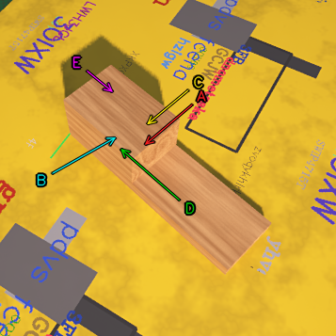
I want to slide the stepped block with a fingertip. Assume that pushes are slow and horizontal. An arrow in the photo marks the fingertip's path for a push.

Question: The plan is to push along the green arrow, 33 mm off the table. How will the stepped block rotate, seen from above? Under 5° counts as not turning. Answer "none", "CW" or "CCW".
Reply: CW
